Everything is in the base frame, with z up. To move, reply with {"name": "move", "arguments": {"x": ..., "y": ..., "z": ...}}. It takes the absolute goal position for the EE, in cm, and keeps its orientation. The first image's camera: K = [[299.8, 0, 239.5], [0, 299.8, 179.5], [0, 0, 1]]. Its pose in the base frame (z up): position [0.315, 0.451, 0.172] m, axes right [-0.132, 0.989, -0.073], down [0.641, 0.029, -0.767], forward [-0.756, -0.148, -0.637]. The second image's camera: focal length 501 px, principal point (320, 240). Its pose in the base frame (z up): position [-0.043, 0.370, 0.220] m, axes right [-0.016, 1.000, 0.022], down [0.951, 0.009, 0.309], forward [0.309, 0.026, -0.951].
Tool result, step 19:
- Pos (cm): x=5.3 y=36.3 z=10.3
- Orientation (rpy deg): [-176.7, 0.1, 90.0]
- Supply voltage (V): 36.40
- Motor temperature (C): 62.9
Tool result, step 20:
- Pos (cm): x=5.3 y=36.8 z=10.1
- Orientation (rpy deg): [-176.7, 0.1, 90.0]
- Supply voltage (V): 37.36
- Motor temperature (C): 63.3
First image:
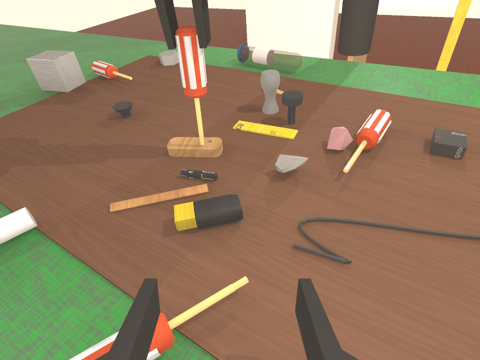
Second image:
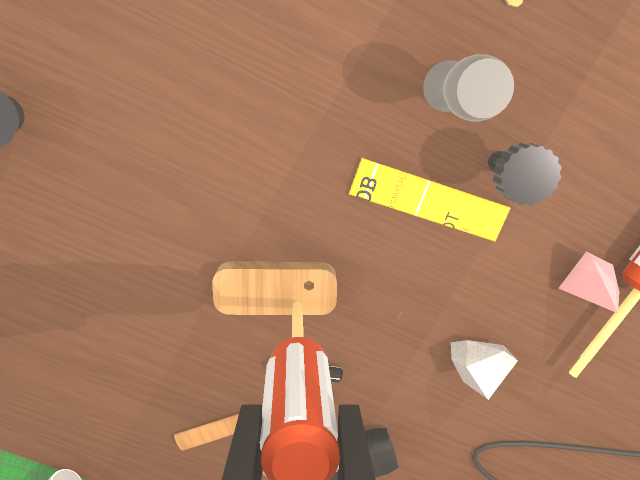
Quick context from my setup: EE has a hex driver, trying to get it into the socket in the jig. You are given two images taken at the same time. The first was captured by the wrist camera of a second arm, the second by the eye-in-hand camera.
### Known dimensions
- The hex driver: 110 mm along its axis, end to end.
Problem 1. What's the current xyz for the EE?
x=5.3 y=36.8 z=10.1
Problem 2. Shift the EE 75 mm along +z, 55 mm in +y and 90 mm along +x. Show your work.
Now at x=5.3 y=36.8 z=10.1
Move by x=9.0 y=5.5 z=7.5
x: 5.3 + 9.0 = 14.3
y: 36.8 + 5.5 = 42.3
z: 10.1 + 7.5 = 17.6
Answer: {"name": "move", "arguments": {"x": 14.3, "y": 42.3, "z": 17.6}}
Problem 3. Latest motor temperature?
63.3 C
